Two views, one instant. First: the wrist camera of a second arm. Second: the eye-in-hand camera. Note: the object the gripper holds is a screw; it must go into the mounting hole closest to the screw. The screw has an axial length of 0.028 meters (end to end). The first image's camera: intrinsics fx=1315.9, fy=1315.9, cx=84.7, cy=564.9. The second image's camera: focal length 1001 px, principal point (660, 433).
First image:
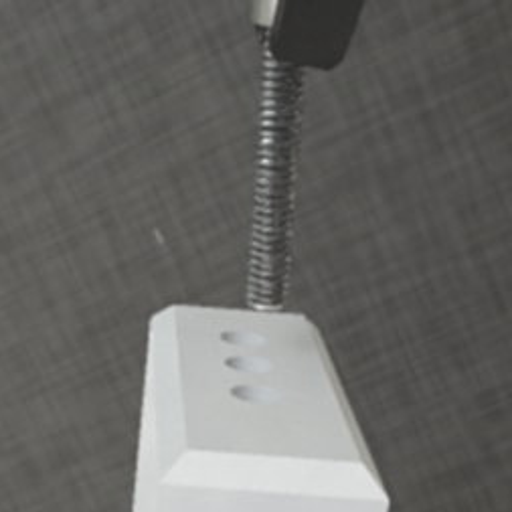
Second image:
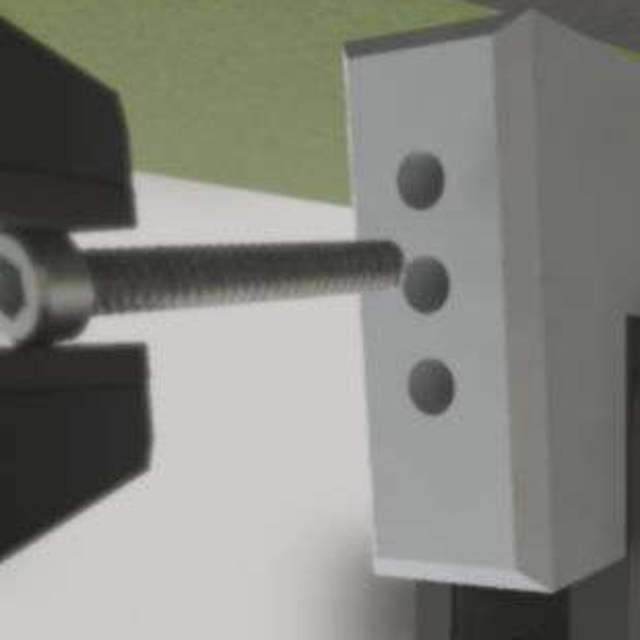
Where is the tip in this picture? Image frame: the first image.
(266, 303)

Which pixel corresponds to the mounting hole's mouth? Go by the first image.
(249, 364)

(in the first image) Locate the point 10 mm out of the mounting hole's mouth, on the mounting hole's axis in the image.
(262, 262)

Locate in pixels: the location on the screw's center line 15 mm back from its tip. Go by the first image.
(278, 144)

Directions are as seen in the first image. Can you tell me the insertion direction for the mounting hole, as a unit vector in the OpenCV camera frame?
[-0.07, 0.89, 0.46]

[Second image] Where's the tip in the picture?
(388, 265)

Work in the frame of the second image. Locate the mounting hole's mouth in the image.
(425, 284)

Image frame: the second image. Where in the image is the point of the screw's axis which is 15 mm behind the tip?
(220, 274)

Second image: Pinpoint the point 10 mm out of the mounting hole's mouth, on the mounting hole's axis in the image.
(339, 281)

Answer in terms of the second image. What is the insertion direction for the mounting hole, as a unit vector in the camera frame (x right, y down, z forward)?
[0.42, -0.11, 0.90]

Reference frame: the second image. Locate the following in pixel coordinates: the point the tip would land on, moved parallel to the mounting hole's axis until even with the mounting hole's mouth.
(435, 267)

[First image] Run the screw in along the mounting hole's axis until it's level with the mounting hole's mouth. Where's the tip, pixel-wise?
(258, 360)

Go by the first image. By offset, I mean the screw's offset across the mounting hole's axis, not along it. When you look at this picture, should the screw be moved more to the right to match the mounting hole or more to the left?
left

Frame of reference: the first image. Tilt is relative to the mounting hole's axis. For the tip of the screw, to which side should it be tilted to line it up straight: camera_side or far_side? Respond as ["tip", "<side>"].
["tip", "camera_side"]

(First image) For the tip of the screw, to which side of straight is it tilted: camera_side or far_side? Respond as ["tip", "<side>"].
["tip", "far_side"]

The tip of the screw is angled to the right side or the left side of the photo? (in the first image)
It is angled to the right side.

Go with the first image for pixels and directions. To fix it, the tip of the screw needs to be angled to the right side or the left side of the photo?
It needs to be angled to the left side.

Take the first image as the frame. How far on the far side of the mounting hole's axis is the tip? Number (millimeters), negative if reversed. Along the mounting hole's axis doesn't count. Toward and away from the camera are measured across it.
1

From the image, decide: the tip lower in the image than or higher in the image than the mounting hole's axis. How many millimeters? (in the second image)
1 mm higher
